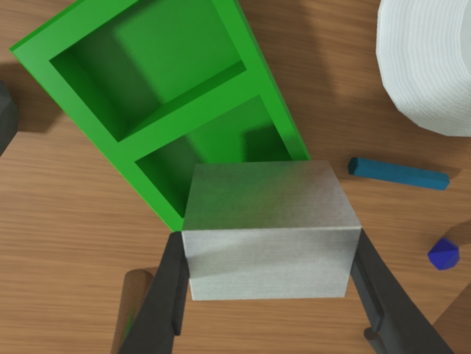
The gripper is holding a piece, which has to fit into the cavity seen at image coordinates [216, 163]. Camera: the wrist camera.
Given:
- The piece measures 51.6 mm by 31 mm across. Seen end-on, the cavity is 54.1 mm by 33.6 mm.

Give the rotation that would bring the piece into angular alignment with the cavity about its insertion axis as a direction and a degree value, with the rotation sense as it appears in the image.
anticlockwise 26 deg
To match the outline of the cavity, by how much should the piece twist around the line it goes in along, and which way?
Anticlockwise, 26°.
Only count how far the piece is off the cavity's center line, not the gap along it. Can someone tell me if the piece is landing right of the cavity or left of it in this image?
It's landing right of it.
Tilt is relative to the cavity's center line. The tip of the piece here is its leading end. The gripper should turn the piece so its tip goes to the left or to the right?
So the tip goes to the left.
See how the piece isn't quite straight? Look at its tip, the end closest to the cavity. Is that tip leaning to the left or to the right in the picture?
Right
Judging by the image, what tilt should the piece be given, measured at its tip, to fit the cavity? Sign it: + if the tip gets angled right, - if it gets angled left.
-3°
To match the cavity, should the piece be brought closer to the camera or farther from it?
Closer
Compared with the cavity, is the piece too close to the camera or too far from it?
Too far
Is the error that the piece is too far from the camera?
Yes
